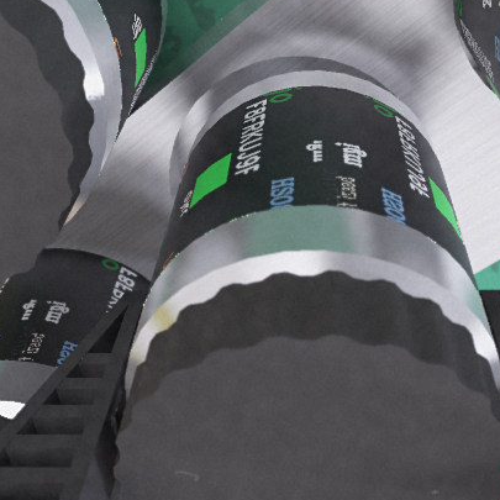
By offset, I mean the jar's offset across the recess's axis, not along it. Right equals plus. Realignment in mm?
-2.9 mm

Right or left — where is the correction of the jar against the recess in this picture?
Left

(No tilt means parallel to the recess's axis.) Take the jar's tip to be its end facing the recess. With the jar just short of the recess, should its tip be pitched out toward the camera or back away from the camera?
Back away from the camera

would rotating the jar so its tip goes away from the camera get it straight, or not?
yes

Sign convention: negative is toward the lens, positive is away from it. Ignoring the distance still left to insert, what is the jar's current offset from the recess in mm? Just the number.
-0.8

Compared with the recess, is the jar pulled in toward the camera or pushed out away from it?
Pulled in

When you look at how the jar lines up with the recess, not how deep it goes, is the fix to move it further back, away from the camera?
Yes
